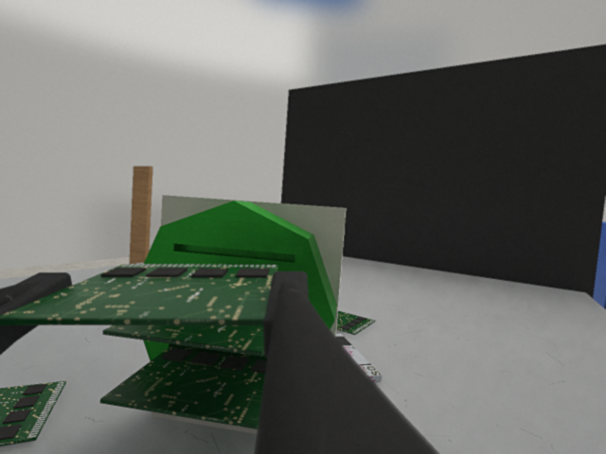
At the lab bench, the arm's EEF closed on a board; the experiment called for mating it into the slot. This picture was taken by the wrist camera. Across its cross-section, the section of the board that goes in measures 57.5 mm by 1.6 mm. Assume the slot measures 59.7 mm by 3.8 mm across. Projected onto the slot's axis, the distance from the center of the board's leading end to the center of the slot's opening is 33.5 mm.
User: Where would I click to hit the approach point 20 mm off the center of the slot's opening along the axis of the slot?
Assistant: [215, 258]
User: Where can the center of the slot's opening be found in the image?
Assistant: [232, 252]
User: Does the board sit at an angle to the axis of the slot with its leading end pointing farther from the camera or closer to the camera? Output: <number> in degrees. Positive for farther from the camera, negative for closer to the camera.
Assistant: 7
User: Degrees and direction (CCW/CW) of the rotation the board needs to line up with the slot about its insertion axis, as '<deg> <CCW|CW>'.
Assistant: 3 CW
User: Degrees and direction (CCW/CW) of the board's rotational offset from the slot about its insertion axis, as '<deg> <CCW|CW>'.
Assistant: 3 CCW
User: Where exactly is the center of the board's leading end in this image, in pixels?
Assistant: [201, 266]
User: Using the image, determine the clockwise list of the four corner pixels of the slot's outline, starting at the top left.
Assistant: [173, 243], [295, 254], [294, 262], [173, 251]
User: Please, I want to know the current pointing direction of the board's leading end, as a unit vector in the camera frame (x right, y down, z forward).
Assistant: [-0.02, -0.11, 0.99]
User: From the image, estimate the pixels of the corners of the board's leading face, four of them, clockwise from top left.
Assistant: [125, 263], [276, 264], [275, 268], [125, 268]
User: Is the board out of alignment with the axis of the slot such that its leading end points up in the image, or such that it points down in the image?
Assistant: up
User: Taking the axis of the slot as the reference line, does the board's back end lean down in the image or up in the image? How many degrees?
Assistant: down, 6 degrees
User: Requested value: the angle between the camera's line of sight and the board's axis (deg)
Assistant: 20 degrees
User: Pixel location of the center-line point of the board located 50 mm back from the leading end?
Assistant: [137, 316]
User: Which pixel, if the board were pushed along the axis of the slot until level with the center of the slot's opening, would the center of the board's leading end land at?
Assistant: [232, 254]
